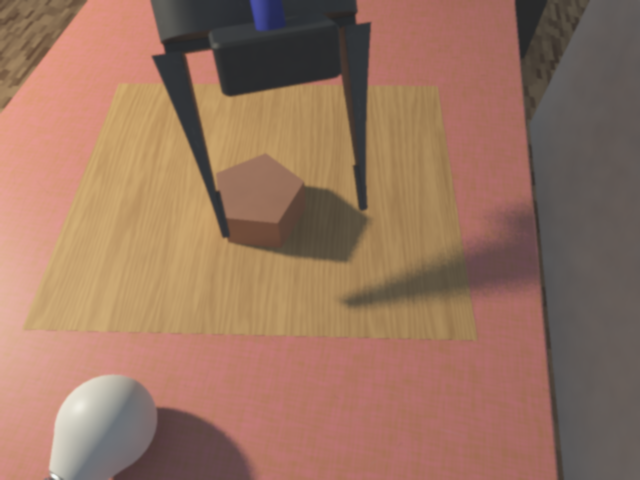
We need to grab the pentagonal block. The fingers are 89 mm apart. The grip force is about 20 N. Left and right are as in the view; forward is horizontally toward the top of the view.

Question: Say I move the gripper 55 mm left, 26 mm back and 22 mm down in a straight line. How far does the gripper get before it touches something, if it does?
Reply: All the way
